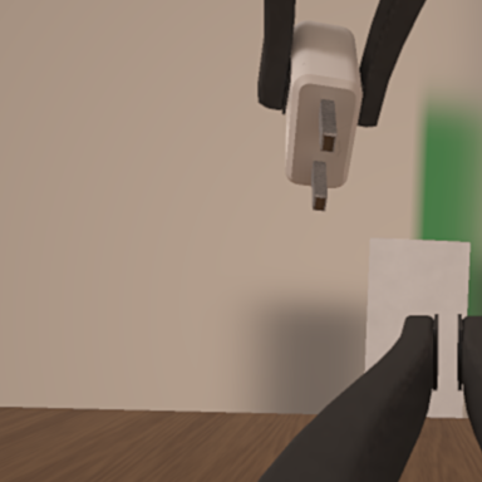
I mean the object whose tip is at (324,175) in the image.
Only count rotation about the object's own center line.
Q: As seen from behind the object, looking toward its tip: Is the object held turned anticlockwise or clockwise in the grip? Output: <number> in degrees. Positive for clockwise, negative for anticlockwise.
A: 5
